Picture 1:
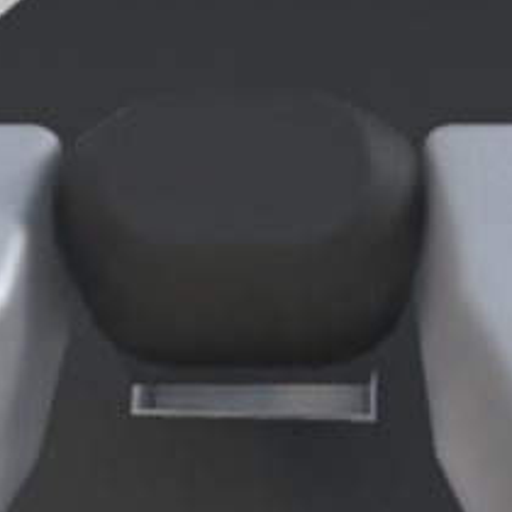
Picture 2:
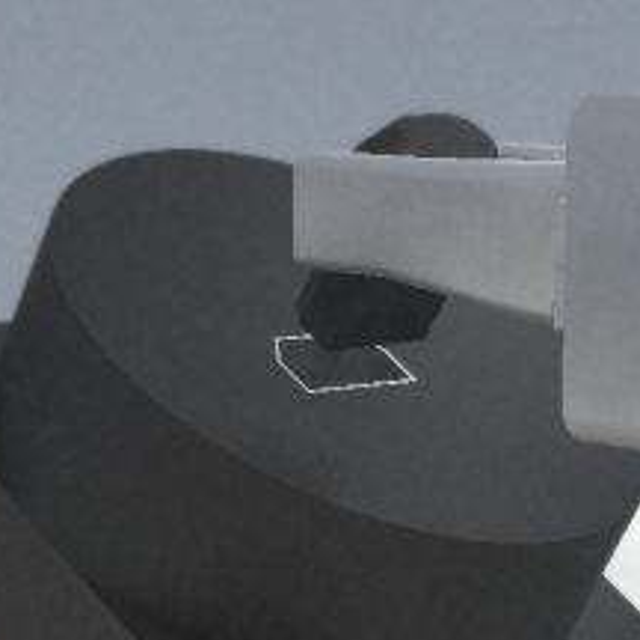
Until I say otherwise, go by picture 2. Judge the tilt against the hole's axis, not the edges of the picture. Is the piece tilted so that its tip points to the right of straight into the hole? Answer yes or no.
no
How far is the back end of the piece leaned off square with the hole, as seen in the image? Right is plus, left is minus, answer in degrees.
2°
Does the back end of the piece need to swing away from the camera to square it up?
Yes
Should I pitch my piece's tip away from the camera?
No.
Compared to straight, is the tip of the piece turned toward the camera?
No
